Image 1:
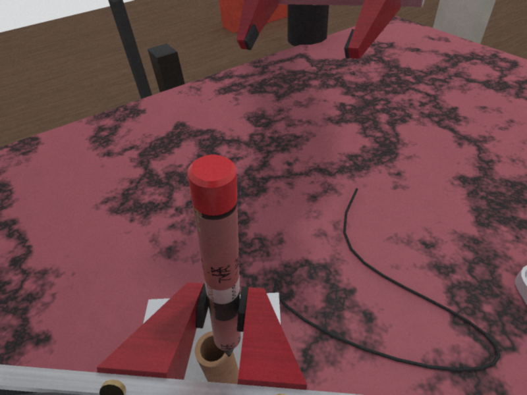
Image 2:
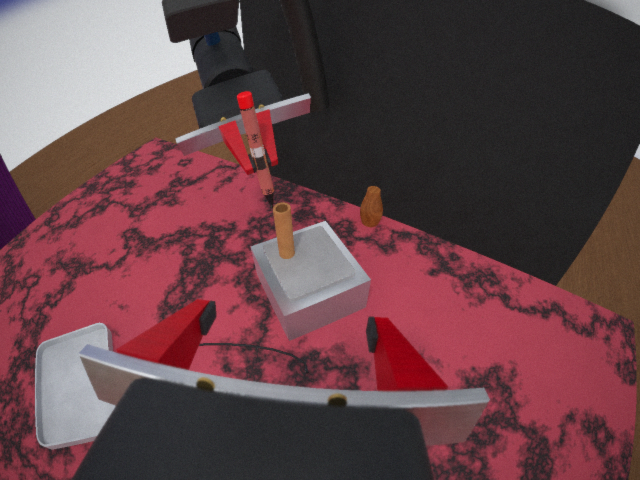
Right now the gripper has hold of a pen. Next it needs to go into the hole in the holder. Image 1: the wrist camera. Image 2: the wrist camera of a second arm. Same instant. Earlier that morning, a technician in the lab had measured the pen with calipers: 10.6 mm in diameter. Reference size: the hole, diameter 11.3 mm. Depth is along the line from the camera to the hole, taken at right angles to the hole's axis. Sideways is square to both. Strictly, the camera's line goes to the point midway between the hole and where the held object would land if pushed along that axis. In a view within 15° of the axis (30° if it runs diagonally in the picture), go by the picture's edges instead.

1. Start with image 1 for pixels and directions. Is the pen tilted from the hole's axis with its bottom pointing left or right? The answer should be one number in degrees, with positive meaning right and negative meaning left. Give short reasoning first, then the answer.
Bottom at [229, 355]
50 mm back along its center line: [223, 298]
If it were straight, that would be at [209, 295]
The difference has a component of 12.3 px right
At about 3.08 px/mm, that's 12.3 / 3.08 = 4.0 mm
Its back end leans asin(4.0 / 50) = 5° that way, so its bottom points left
So: -5
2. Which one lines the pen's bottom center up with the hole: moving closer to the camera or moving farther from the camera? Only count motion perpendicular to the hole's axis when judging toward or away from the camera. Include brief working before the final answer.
Image 1: bottom at [229, 355], hole at [212, 348]
Image 2: bottom at [272, 208], hole at [281, 208]
Let g be the gap along the axis, d the offset away from image 1's camera, and s the offset to the right in image 1
s ≈ 5.4 mm
In image 1 it looks -5.7 mm out along the axis: 0.42 g + 0.91 d - 0.03 s = -5.7
In image 2 it looks 0.9 mm out along the axis: 0.78 g - 0.48 d - 0.4 s = 0.9
Solving: g = 0.1 mm, d = -6.1 mm
So: farther
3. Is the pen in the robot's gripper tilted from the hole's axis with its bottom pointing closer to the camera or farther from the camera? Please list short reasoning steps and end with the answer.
Bottom at [229, 355]
50 mm back along its center line: [223, 298]
If it were straight, that would be at [209, 295]
The difference has a component of 7.8 px closer to the camera
At about 2.61 px/mm, that's 7.8 / 2.61 = 3.0 mm
Its back end leans asin(3.0 / 50) = 3° that way, so its bottom points farther from the camera
So: farther
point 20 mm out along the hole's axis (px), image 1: [204, 327]
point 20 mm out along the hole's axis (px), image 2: [279, 189]
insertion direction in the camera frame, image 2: [0.00, 0.72, 0.69]
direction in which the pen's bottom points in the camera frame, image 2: [0.10, 0.70, 0.70]
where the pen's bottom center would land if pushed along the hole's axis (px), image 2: [272, 208]
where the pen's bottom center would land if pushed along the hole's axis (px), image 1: [229, 355]
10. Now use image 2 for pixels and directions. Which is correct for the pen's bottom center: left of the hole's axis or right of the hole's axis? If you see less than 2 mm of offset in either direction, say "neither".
left
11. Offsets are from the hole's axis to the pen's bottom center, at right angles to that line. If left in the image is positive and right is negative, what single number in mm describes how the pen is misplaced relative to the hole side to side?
+8.0 mm
